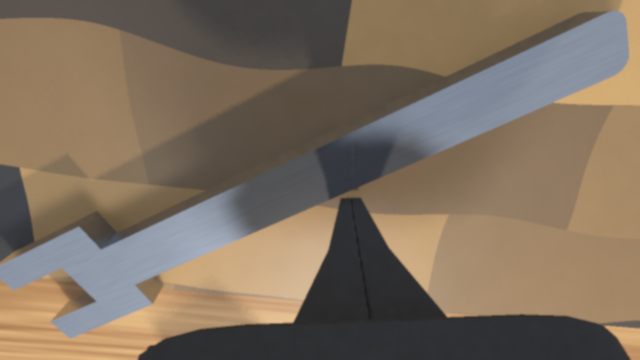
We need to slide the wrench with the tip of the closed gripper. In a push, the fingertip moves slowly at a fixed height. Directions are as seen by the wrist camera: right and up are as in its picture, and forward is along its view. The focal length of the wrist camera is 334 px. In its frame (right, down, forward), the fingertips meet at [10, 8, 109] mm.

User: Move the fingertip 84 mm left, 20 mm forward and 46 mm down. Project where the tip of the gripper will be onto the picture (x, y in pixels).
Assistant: [128, 321]

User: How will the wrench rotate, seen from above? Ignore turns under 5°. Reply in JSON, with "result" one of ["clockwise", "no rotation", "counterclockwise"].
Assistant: {"result": "no rotation"}

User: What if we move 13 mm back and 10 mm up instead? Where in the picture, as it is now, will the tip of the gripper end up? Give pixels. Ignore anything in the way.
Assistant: [354, 173]

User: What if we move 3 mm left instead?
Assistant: [340, 205]
